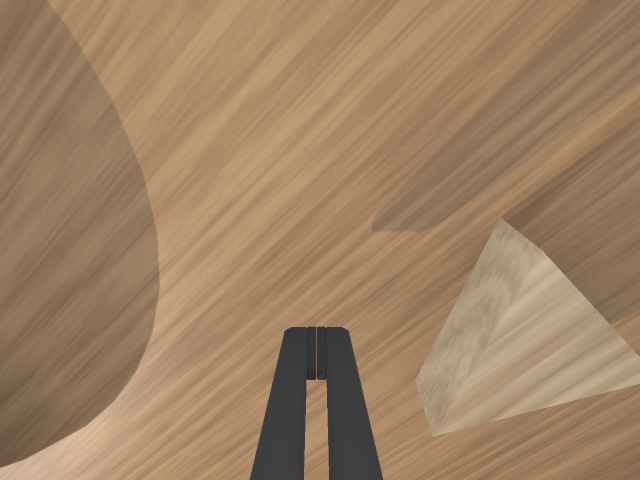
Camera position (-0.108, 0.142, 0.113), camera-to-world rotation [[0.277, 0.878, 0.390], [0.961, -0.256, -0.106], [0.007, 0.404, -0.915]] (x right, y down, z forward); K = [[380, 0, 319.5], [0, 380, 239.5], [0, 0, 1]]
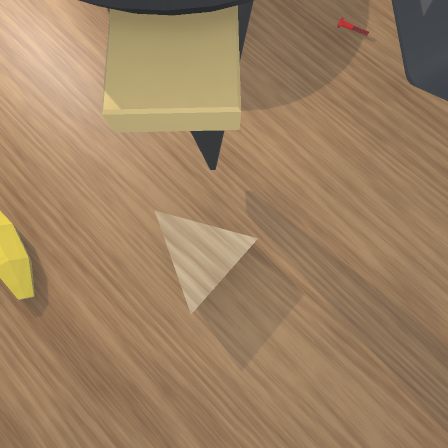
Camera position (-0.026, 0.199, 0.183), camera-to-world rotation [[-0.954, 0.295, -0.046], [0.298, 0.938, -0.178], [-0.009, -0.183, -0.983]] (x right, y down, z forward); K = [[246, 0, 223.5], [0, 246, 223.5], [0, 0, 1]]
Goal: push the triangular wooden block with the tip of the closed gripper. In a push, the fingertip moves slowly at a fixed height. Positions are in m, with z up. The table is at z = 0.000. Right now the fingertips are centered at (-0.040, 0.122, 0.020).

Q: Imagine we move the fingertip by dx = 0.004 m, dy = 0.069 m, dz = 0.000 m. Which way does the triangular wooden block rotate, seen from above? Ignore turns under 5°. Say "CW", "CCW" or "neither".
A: CW

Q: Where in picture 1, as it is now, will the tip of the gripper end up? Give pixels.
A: (552, 287)
